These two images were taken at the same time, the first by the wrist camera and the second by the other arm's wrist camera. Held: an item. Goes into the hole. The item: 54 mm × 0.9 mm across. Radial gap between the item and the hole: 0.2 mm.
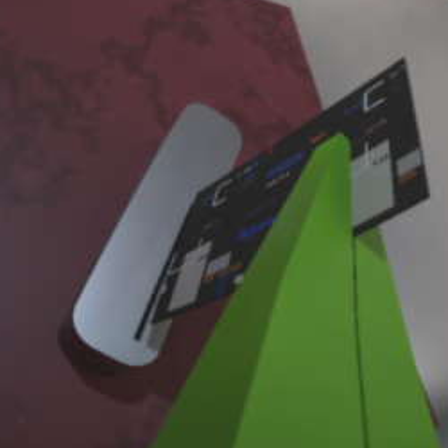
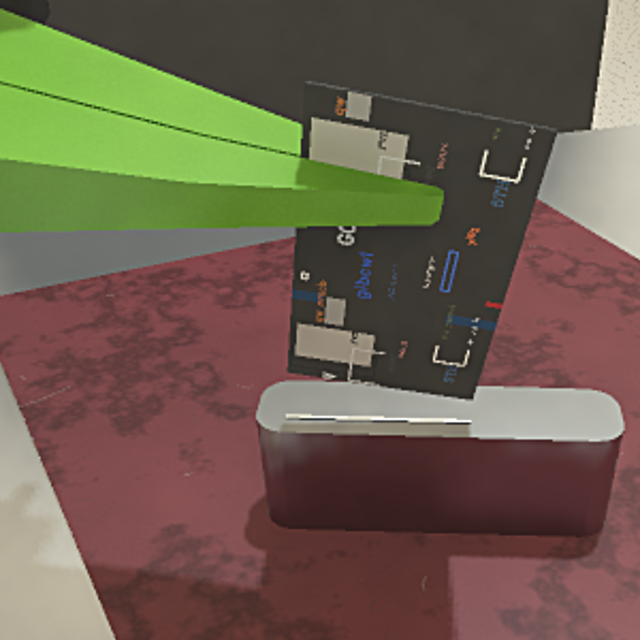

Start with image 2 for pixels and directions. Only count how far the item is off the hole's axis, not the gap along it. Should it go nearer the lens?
Yes

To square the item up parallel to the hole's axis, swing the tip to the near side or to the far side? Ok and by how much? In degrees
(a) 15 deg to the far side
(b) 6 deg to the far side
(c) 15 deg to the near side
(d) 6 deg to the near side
c

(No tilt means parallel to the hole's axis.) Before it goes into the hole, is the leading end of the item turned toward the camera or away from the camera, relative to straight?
away
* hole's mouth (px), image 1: (166, 267)
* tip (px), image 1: (176, 252)
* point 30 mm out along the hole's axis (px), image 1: (202, 234)
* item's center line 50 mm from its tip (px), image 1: (295, 185)
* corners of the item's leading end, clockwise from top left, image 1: (195, 195), (197, 197), (153, 321), (151, 319)
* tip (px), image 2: (381, 386)
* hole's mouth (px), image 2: (378, 419)
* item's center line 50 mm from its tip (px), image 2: (407, 245)
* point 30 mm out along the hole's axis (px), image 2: (376, 328)
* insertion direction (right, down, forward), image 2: [-0.03, 0.75, 0.66]
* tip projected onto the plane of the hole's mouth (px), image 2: (381, 417)
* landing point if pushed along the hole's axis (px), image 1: (164, 263)
